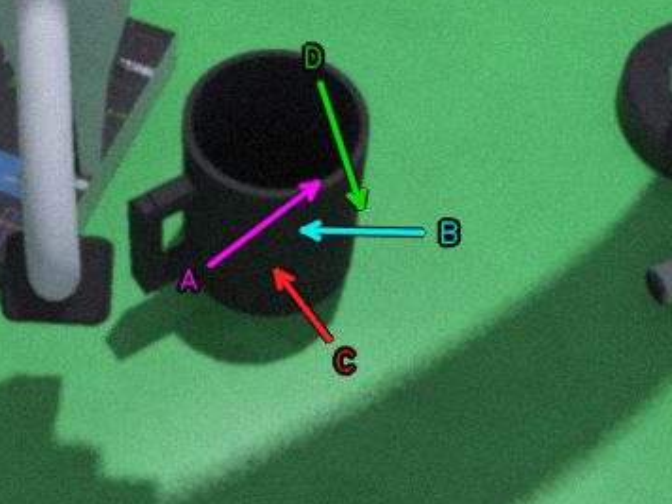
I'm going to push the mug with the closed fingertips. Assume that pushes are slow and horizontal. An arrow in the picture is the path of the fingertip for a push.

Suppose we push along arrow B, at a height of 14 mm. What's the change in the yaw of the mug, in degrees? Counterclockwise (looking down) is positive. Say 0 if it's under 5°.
0

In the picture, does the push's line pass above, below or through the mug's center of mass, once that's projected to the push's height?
Through it

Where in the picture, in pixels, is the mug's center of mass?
(258, 200)
